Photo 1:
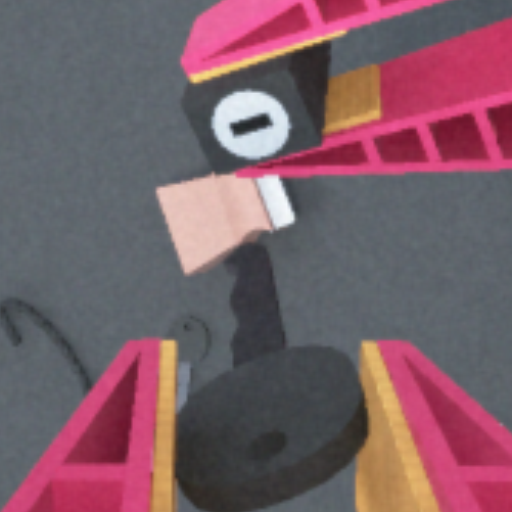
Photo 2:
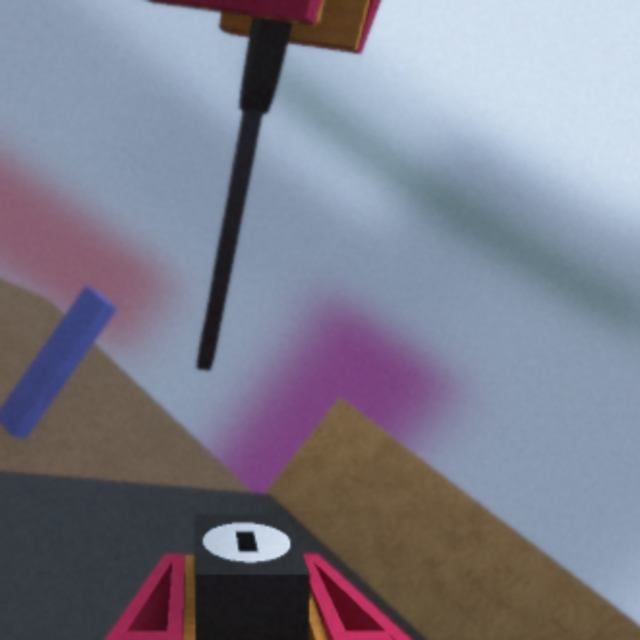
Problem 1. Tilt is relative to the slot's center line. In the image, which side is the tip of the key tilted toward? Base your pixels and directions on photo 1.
Left

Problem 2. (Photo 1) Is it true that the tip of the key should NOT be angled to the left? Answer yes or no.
yes

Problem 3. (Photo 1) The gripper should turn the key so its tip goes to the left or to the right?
So the tip goes to the right.

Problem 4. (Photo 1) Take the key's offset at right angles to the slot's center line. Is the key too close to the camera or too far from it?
Too far

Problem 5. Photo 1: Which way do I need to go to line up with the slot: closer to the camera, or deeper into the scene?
Closer to the camera.

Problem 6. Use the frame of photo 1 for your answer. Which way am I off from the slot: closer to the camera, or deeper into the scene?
Deeper into the scene.

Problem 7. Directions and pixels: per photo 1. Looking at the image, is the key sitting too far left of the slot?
No

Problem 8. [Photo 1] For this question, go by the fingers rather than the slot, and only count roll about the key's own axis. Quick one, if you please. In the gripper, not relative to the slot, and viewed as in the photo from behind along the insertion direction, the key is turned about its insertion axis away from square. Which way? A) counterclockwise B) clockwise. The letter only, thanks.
A

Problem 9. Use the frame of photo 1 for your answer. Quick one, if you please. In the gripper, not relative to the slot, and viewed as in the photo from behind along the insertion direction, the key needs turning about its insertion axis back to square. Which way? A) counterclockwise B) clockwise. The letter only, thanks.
B

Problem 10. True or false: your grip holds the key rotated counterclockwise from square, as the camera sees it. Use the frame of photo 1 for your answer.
True

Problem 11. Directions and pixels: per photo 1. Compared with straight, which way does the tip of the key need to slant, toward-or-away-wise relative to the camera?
Toward the camera
